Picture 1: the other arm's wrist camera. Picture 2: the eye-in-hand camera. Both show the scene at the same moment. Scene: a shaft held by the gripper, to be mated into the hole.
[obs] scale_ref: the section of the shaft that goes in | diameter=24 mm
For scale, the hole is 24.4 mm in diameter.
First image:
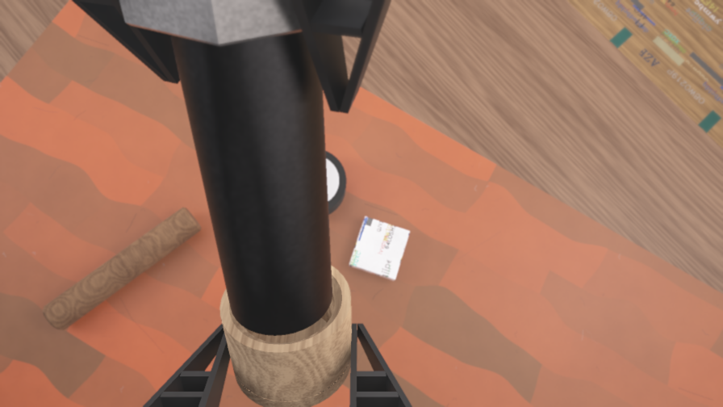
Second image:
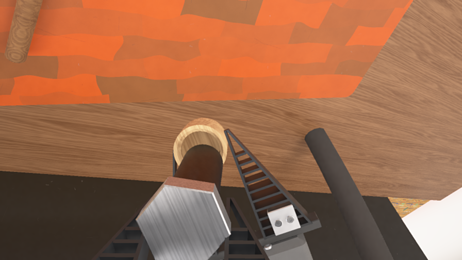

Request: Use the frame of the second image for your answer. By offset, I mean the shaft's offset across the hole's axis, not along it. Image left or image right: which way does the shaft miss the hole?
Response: Image right
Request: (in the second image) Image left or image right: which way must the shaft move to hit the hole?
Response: Image left
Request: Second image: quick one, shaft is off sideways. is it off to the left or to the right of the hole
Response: to the right
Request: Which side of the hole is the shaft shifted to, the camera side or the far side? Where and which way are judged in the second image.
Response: The far side, 4.4 mm.
